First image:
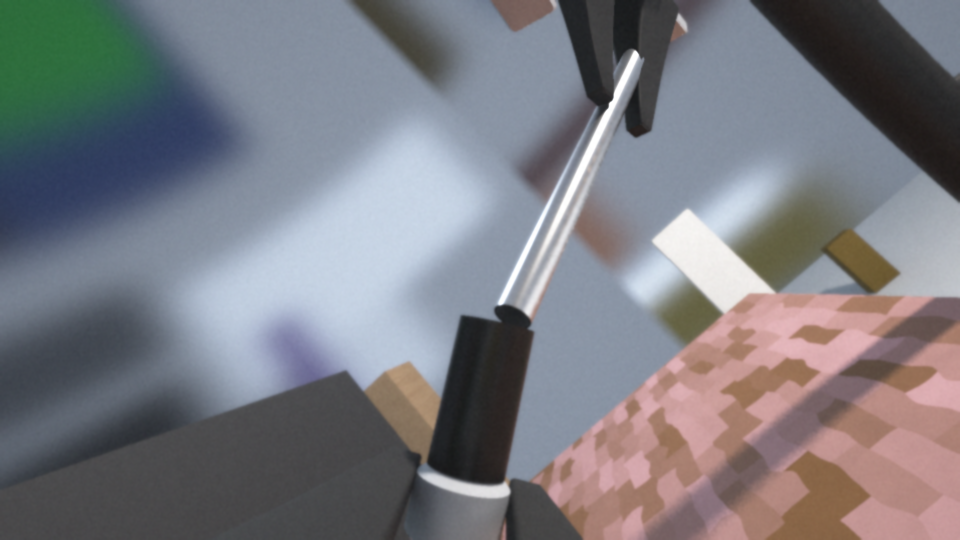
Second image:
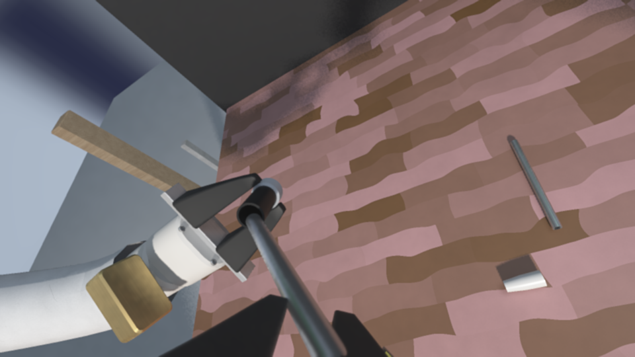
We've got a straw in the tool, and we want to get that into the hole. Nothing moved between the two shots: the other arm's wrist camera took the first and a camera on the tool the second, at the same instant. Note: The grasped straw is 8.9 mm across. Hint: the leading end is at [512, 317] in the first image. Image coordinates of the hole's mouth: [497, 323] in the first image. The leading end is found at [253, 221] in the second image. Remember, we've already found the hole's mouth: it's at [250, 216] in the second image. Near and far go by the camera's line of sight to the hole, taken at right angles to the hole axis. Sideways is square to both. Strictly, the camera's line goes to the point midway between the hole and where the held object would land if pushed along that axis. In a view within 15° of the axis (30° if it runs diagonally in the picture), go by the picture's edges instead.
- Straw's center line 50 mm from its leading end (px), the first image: [578, 177]
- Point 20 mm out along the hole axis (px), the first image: [515, 237]
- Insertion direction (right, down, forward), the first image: [-0.22, 0.96, -0.17]
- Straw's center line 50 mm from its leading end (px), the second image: [275, 259]
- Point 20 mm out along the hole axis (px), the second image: [238, 232]
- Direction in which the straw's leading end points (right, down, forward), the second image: [-0.37, -0.20, 0.91]
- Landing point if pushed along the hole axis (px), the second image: [254, 219]
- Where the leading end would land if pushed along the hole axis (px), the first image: [510, 326]
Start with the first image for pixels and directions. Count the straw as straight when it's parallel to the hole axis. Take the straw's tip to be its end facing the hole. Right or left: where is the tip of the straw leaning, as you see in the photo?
left
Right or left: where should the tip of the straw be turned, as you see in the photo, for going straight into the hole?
right
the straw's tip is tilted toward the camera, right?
yes
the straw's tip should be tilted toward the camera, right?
no
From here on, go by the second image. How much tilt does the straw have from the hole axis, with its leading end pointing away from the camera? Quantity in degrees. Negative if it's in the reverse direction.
21
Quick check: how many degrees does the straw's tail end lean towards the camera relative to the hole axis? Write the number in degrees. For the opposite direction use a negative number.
21
